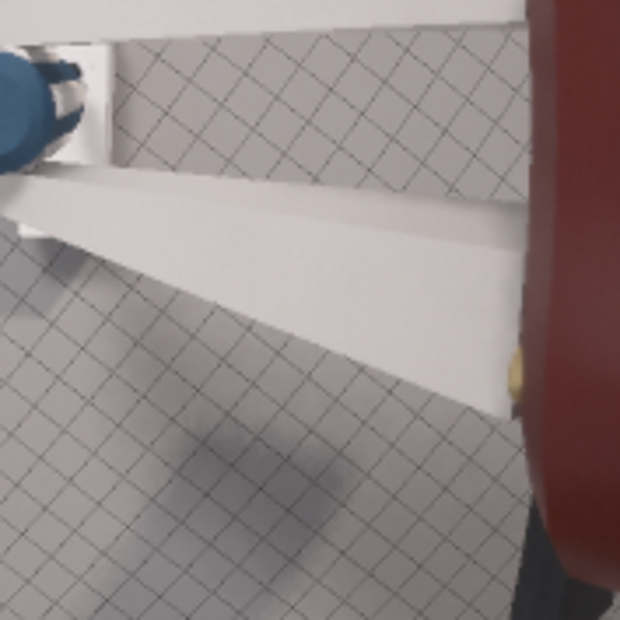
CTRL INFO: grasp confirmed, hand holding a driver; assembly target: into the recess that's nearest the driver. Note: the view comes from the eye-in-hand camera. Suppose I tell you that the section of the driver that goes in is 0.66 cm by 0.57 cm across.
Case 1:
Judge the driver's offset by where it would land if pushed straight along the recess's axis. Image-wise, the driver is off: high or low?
Low
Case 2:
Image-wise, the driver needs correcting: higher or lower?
Higher
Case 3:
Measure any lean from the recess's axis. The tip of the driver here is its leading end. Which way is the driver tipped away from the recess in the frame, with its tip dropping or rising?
rising
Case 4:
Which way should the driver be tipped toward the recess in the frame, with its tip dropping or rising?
dropping
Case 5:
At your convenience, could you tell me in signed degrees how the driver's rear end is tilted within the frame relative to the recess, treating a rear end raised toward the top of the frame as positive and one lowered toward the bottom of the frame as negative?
-6°
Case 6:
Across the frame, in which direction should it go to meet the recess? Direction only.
left
